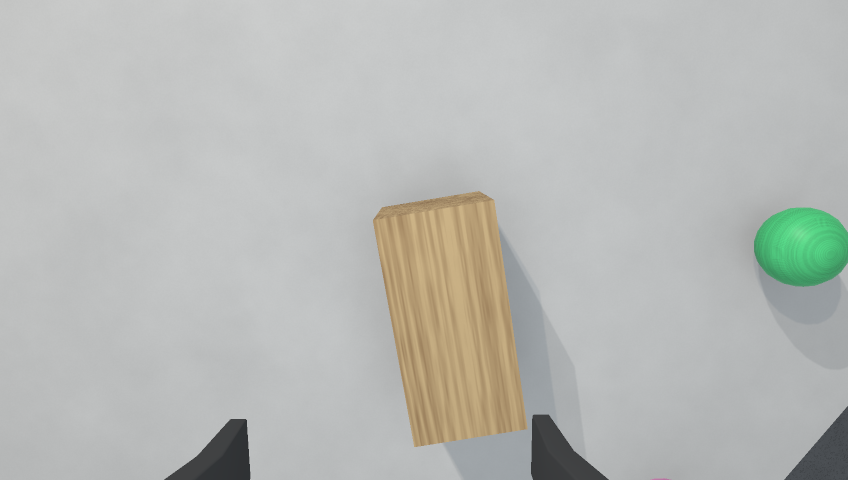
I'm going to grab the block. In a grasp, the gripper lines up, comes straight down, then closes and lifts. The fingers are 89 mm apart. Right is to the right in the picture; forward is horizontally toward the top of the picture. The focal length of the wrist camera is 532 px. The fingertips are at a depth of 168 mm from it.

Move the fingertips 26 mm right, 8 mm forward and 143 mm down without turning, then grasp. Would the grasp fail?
No.

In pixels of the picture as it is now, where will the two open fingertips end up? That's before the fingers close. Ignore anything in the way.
(370, 300) and (524, 298)
